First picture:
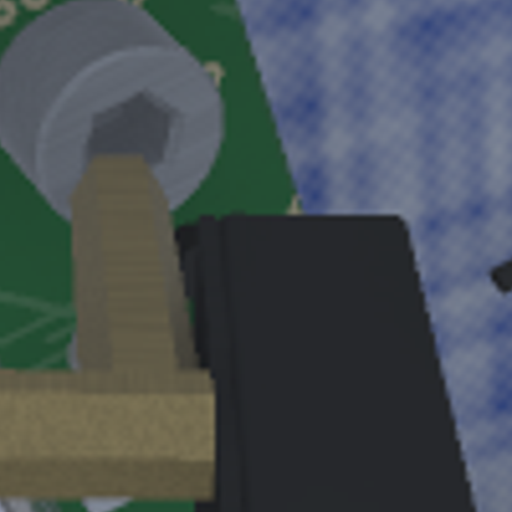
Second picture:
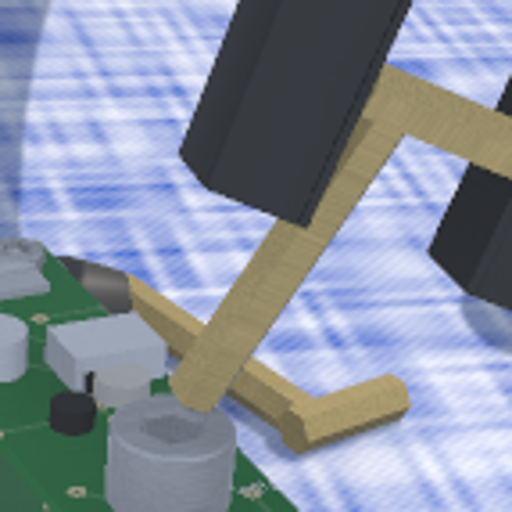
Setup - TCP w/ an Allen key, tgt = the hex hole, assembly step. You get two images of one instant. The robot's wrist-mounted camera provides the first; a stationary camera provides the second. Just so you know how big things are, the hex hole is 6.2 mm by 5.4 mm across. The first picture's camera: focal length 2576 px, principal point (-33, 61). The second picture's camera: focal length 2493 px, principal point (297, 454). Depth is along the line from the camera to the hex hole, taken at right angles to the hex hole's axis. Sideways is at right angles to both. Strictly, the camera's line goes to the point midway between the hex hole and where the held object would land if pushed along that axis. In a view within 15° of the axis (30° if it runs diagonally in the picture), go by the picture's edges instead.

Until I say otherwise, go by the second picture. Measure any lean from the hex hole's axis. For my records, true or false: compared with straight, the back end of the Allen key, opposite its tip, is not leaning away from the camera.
True

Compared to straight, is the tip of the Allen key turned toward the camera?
No

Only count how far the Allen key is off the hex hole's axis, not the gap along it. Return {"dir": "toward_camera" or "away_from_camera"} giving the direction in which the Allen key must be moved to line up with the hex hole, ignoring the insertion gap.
{"dir": "toward_camera"}

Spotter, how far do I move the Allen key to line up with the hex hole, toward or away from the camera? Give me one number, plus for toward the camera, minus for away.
+2 mm

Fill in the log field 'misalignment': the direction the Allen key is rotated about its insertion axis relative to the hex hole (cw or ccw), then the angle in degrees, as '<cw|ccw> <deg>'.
cw 21.6

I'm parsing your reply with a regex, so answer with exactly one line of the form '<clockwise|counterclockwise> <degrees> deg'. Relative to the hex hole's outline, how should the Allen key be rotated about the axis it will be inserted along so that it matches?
counterclockwise 21.6 deg

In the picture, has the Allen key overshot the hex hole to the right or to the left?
It has overshot to the right.

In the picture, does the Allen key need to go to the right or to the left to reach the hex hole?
It needs to go to the left.

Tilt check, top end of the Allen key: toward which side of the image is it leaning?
Right

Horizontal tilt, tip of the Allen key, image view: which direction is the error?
Left

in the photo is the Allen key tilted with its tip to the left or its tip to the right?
left
